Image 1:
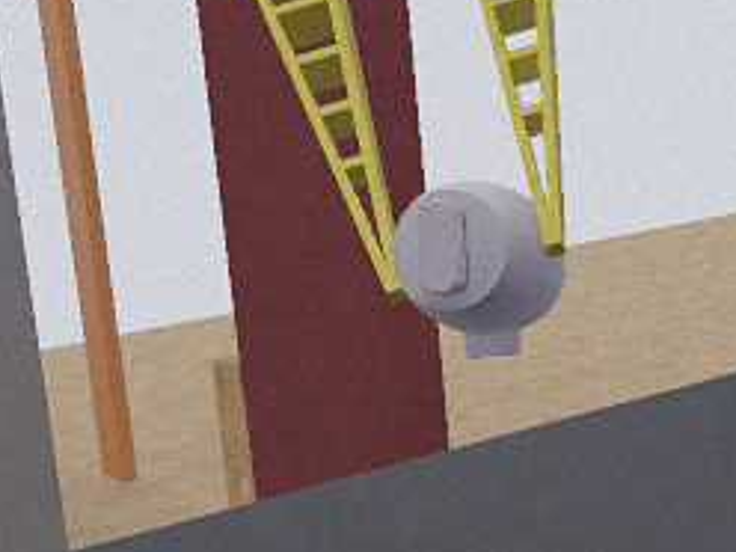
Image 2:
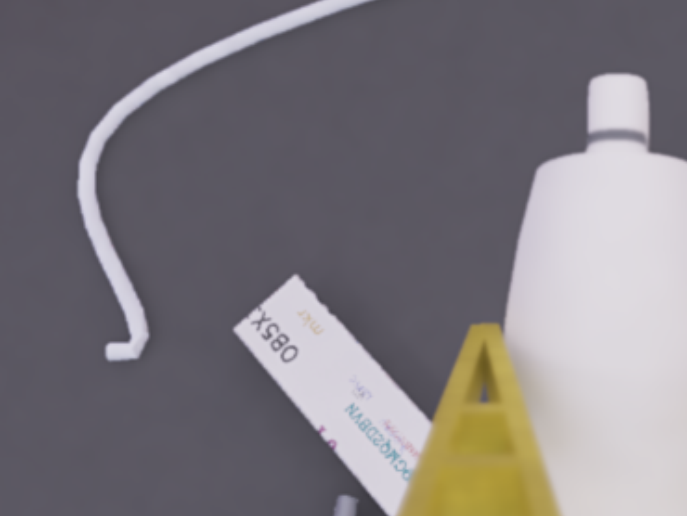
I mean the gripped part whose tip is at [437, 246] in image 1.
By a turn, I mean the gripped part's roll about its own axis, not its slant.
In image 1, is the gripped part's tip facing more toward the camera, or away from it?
Toward
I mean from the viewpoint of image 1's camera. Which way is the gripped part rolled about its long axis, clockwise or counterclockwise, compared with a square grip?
Clockwise
